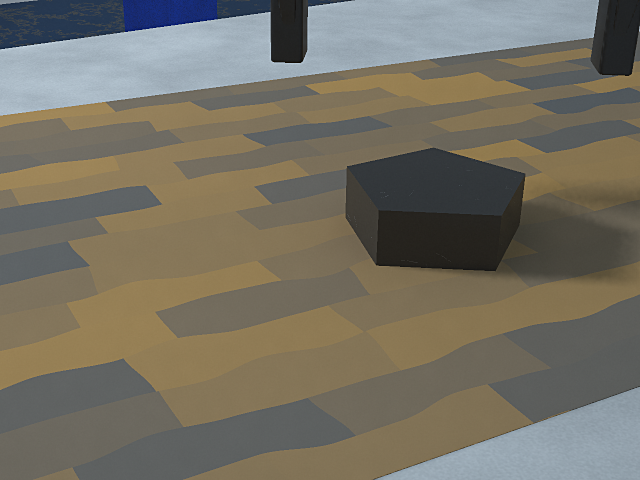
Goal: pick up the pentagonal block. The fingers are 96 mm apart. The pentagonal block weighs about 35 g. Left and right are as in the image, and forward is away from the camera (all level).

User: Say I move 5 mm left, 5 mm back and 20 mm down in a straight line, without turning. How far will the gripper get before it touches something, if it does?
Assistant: All the way
